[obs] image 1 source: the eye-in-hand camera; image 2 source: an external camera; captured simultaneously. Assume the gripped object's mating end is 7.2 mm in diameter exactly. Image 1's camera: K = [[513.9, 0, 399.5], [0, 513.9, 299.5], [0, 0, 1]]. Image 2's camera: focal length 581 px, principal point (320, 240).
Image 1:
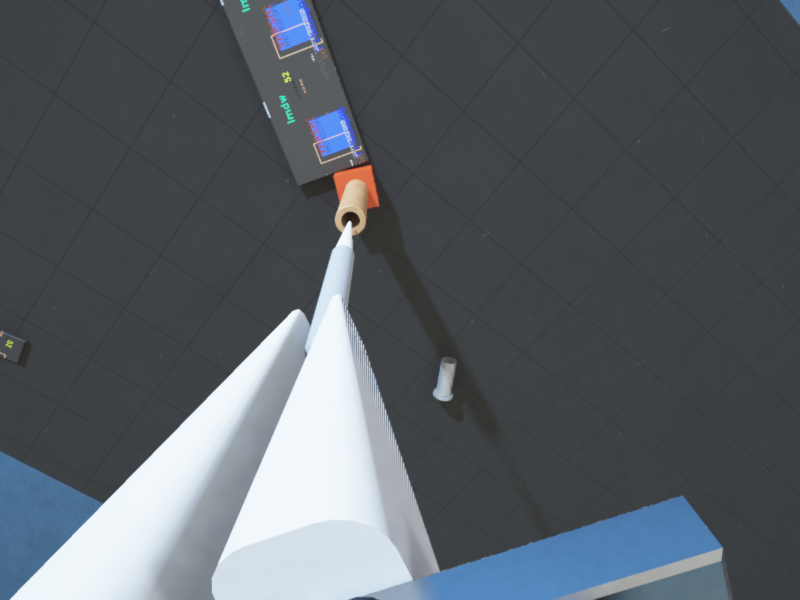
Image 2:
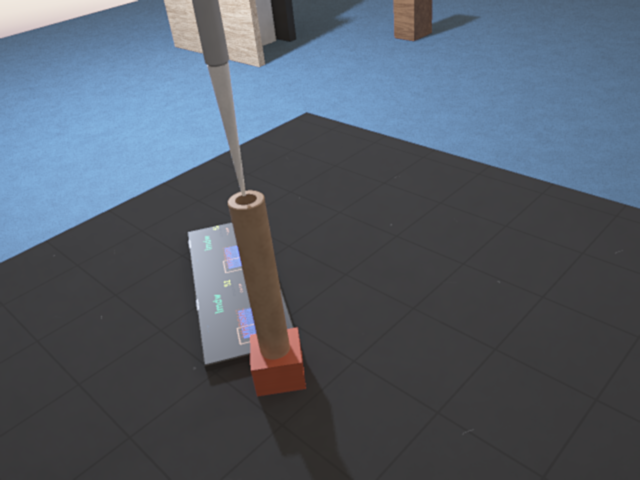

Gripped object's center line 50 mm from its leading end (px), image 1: (343, 254)

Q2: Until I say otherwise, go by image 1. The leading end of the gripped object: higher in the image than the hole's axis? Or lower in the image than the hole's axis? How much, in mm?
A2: Lower, 0.5 mm
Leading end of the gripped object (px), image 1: (349, 223)
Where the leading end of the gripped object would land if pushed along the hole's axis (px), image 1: (349, 221)
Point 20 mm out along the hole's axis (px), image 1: (348, 231)
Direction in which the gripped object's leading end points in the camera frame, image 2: [0.10, 0.82, 0.57]
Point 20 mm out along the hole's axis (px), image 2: (236, 152)
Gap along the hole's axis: 2.4 mm
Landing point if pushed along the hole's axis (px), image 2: (244, 200)
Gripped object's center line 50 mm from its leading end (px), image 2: (218, 66)
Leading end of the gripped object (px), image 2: (243, 194)
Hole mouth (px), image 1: (350, 220)

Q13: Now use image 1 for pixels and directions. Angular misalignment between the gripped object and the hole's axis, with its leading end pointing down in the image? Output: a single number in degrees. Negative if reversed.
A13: -0.2
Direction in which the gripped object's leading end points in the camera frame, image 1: [-0.04, -0.37, 0.93]

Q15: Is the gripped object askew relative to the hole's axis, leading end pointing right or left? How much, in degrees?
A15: 0.0 degrees
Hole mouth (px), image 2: (245, 199)
